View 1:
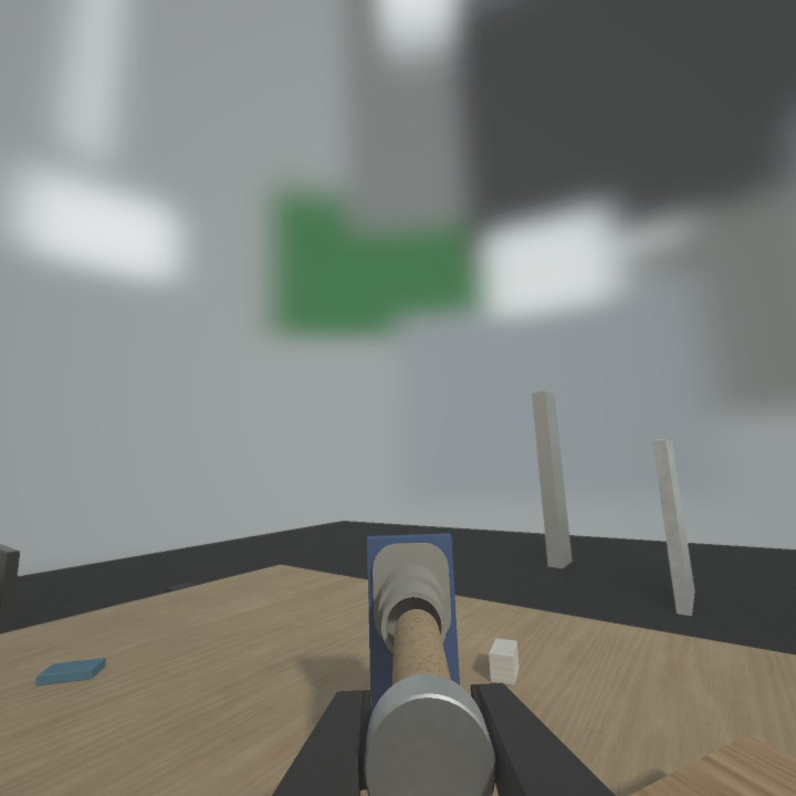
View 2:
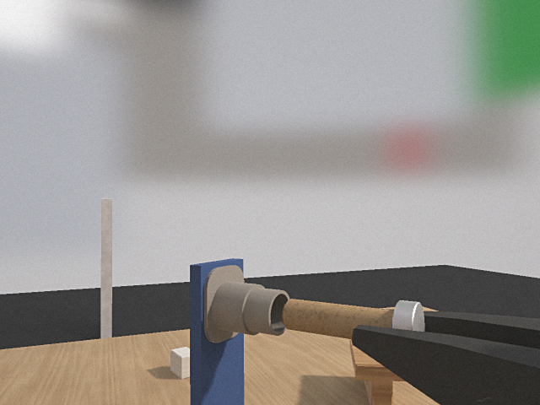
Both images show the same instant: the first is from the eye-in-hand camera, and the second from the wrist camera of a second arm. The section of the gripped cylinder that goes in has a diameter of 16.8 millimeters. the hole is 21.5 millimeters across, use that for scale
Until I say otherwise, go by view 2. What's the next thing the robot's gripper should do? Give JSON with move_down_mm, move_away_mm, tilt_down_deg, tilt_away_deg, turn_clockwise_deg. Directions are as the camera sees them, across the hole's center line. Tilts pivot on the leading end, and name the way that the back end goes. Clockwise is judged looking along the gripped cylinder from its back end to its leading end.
{"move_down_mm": 0.1, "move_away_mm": -0.9, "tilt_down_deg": 0, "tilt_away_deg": 0, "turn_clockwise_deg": 0}
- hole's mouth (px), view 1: (413, 626)
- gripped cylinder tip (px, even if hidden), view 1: (416, 631)
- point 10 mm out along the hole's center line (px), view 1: (414, 637)
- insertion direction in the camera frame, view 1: [0.01, 0.17, 0.99]
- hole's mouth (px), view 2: (280, 312)
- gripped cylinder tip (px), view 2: (287, 313)
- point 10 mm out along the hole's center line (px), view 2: (295, 314)
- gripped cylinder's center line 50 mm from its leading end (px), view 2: (374, 325)
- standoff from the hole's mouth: 4 mm
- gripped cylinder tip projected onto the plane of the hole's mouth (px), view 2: (281, 312)
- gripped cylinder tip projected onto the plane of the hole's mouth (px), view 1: (416, 627)
